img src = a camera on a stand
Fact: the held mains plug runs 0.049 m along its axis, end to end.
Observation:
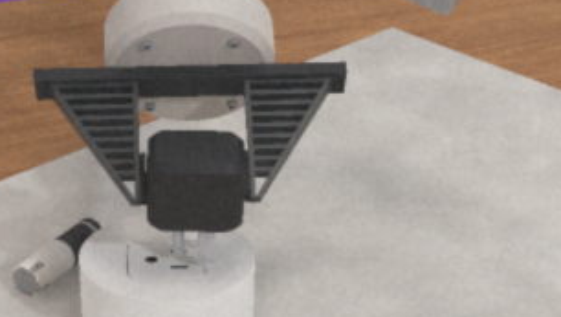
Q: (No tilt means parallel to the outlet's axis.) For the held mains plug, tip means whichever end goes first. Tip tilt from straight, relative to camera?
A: 6° away from the camera.

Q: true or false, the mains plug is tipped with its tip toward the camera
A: false

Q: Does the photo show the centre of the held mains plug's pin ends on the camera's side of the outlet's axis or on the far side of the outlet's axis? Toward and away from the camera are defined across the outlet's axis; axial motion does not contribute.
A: Camera's side

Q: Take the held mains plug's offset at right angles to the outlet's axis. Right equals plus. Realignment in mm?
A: -10.8 mm

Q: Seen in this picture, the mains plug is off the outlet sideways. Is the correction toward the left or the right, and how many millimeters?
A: Toward the left, 10.8 mm

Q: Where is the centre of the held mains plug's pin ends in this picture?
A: (192, 253)

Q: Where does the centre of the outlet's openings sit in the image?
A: (166, 259)

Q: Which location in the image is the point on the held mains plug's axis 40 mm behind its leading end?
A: (196, 167)

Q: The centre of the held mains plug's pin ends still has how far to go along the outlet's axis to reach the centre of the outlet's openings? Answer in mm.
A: 4.6 mm

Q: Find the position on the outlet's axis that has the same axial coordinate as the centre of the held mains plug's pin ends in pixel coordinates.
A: (165, 249)

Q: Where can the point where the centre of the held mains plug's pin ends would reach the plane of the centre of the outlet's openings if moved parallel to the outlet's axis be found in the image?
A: (192, 263)
